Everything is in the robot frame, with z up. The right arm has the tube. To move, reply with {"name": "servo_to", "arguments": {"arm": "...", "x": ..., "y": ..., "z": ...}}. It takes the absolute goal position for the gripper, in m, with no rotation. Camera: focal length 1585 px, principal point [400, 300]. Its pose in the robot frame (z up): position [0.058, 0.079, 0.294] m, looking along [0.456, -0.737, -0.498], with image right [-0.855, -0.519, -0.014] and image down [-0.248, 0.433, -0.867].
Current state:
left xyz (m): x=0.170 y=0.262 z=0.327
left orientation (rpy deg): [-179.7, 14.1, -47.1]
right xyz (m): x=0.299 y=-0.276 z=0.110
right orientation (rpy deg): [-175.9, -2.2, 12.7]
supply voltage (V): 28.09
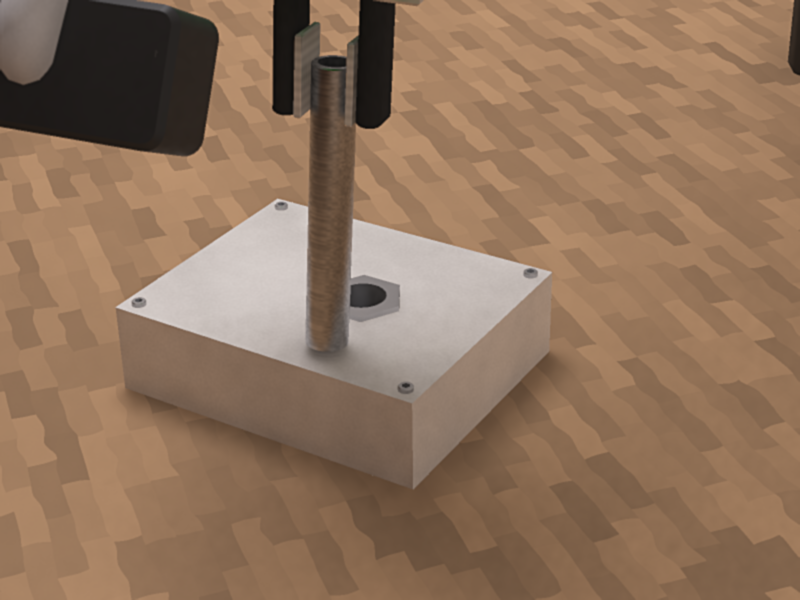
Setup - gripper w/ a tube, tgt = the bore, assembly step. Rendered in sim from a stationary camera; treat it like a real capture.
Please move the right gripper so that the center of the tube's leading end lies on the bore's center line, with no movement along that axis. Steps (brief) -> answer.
Now at x=0.299 y=-0.276 z=0.110
Move by x=0.007 y=-0.031 z=0.000
x: 0.299 + 0.007 = 0.306
y: -0.276 - 0.031 = -0.307
z: 0.110 + 0.000 = 0.110
=> {"name": "servo_to", "arguments": {"arm": "right", "x": 0.306, "y": -0.307, "z": 0.110}}
